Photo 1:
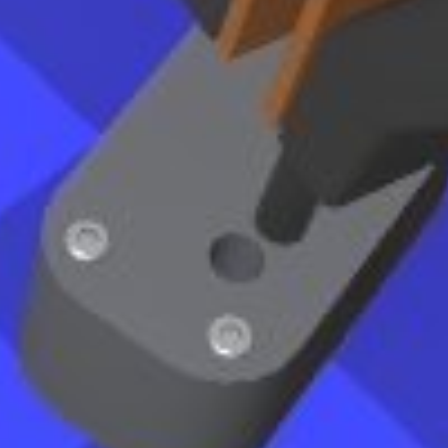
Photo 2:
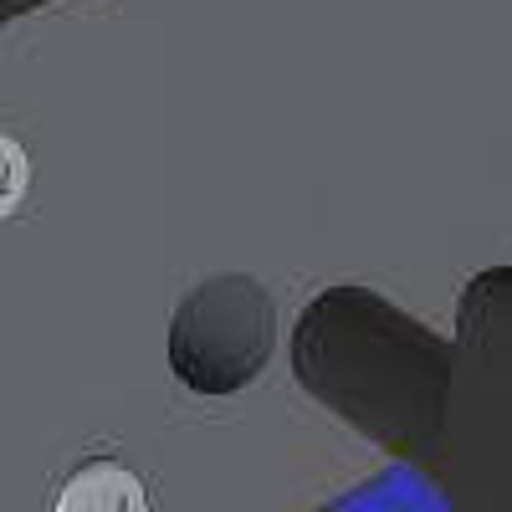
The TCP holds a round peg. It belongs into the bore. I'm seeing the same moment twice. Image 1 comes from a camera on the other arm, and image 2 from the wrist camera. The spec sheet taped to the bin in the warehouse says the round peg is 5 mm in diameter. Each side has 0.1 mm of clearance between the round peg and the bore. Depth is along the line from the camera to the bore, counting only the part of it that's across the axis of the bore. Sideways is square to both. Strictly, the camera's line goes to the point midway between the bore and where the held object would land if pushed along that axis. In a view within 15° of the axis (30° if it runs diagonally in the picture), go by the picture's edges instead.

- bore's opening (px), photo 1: [237, 258]
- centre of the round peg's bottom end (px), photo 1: [280, 220]
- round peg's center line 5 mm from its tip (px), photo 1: [292, 195]
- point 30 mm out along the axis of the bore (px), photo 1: [295, 83]
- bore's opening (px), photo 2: [223, 333]
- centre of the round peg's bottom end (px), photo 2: [341, 342]
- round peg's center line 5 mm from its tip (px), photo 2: [388, 375]
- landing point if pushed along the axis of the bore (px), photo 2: [309, 325]
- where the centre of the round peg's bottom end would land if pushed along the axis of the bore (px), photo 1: [274, 239]
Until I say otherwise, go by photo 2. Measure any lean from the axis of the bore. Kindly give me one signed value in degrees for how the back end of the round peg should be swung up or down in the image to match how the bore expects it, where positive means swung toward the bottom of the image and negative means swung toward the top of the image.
-3.2°
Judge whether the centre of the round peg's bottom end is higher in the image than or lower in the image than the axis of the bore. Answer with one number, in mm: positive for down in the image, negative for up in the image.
-2.1
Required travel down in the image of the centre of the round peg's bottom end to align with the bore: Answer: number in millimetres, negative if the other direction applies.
+2.1
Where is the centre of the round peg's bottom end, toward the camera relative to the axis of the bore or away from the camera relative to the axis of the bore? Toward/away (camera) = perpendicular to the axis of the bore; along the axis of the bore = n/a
away
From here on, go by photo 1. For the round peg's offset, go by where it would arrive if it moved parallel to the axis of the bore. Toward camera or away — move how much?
3.3 mm toward the camera.
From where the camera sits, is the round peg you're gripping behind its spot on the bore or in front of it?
Behind
